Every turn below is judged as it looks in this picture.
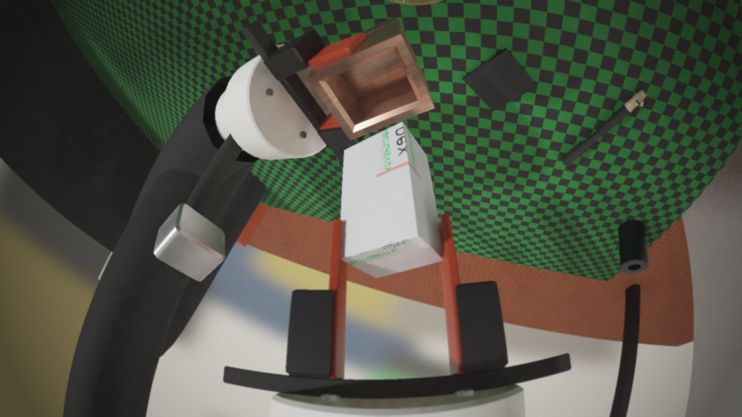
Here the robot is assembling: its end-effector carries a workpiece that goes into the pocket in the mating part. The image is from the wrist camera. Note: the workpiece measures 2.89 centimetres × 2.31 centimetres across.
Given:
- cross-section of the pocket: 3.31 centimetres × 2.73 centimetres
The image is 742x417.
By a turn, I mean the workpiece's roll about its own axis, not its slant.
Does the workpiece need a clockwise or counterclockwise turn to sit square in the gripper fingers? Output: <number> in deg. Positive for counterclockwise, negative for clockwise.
-28
